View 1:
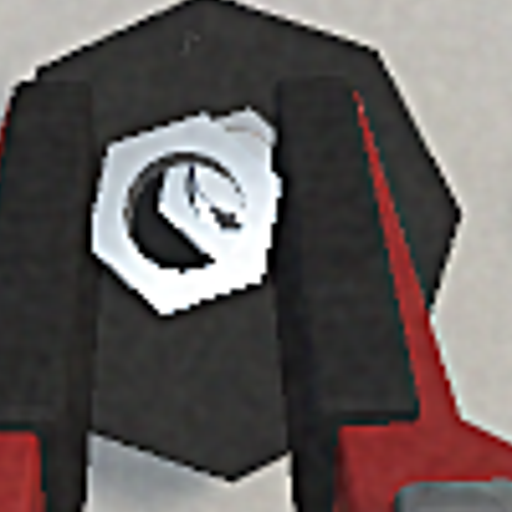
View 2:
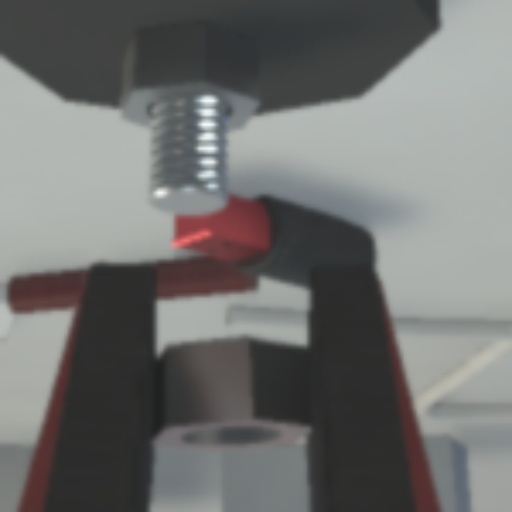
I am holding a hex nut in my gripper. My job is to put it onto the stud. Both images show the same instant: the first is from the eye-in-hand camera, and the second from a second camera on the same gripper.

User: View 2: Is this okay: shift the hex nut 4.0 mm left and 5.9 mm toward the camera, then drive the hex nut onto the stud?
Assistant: No. That move goes the wrong way. Swing the hex nut's rear end 2° left, pivoting on its leading end. Move the hex nut 4.0 mm left and 5.9 mm away from the camera. Then slide it straight on.
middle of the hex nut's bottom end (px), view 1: (188, 221)
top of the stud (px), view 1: (236, 171)
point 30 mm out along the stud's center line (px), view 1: (245, 114)
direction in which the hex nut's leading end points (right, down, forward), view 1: [0.01, 0.25, 0.97]
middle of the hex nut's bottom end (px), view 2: (229, 354)
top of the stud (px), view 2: (187, 203)
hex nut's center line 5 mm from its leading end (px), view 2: (231, 414)
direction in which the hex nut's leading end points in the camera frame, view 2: [-0.04, -0.86, 0.52]
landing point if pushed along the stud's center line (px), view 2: (229, 182)
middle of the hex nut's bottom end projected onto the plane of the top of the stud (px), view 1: (190, 239)
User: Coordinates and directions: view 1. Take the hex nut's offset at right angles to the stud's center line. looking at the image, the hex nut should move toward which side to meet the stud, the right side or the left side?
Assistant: the right side
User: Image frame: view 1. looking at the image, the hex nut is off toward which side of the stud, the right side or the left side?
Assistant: the left side
